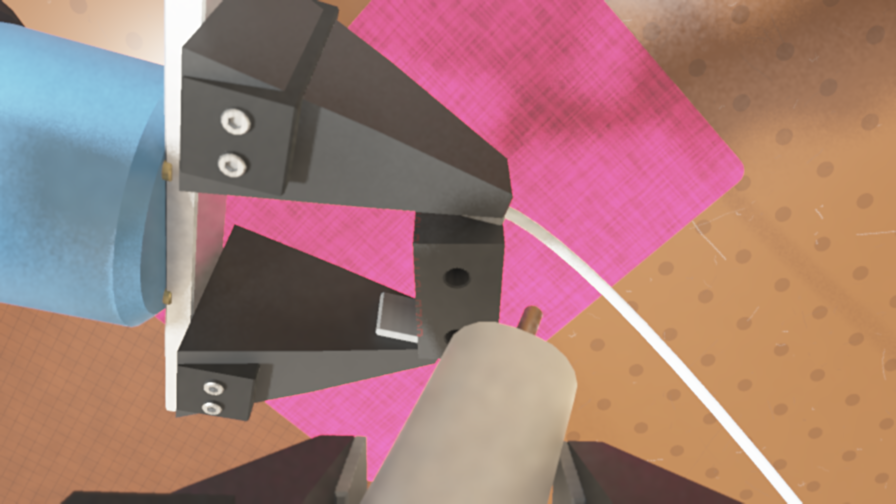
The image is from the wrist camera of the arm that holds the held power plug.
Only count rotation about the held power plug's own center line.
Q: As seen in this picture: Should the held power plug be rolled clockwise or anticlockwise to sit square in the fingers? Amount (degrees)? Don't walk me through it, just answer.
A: 11.6° anticlockwise
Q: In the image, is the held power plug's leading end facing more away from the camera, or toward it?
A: Away
